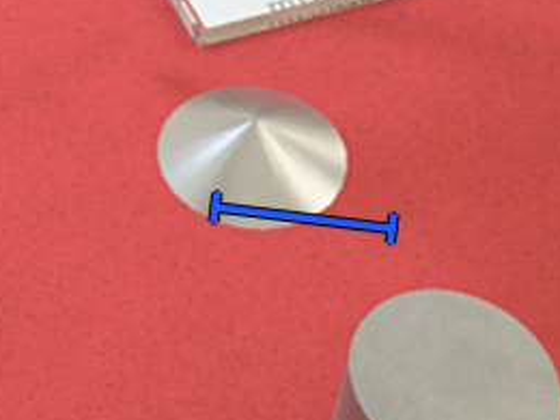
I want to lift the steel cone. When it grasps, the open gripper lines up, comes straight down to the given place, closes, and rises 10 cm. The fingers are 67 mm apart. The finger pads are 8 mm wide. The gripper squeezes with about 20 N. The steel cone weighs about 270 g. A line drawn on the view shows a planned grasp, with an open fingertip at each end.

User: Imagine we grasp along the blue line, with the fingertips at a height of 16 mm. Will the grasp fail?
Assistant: Yes.
